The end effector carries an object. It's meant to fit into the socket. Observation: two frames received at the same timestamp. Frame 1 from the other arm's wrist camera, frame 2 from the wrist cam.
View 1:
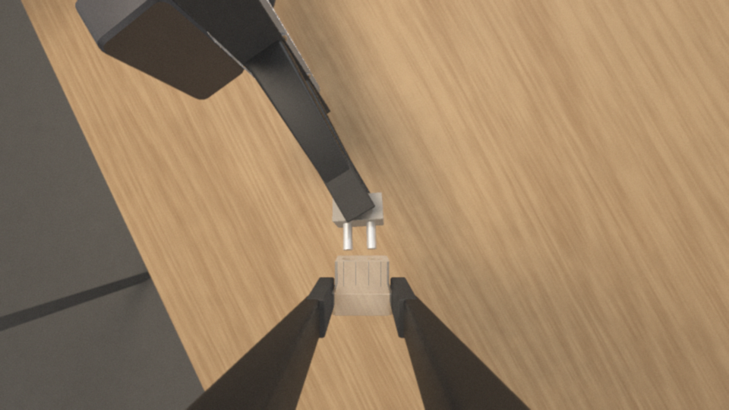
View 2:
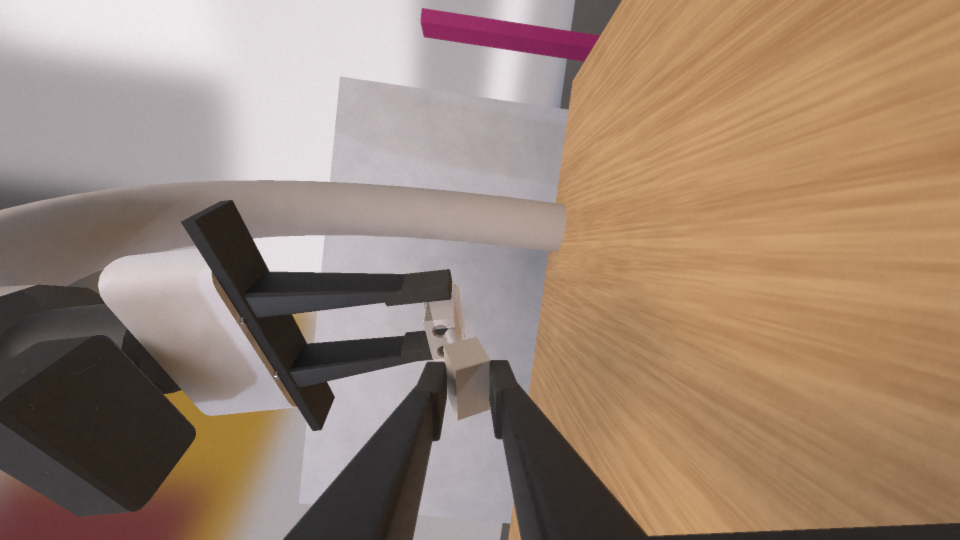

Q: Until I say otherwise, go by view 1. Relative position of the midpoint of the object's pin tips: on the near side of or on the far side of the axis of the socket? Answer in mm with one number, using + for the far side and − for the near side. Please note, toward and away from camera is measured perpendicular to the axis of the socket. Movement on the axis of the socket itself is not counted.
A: +4

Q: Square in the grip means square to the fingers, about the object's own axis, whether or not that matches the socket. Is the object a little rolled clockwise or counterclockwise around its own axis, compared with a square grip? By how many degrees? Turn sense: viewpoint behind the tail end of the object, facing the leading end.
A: counterclockwise, 0.7 deg

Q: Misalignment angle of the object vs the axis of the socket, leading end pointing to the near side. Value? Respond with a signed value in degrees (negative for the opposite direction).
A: +19.9

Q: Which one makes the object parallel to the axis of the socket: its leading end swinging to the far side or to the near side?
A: far side

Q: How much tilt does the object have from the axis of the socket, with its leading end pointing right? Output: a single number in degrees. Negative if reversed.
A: +1.5

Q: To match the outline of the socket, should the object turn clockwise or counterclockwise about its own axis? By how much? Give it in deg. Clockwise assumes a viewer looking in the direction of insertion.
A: counterclockwise, 6.3 deg
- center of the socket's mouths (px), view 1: (362, 258)
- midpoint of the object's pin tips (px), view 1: (359, 249)
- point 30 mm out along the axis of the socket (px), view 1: (362, 195)
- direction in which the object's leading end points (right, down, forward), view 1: [0.03, 0.94, -0.34]
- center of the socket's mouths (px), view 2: (443, 341)
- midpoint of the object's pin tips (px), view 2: (451, 344)
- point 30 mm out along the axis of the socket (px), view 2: (437, 401)
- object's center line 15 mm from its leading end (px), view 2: (462, 368)
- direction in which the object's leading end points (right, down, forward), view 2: [-0.37, -0.43, 0.83]
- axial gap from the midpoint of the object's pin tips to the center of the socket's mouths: 4 mm
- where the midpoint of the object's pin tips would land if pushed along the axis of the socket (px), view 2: (451, 338)
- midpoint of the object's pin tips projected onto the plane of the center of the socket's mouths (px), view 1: (359, 256)

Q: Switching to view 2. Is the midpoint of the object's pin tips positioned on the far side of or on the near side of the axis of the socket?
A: near side

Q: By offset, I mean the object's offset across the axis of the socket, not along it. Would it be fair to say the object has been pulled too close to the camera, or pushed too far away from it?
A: pulled
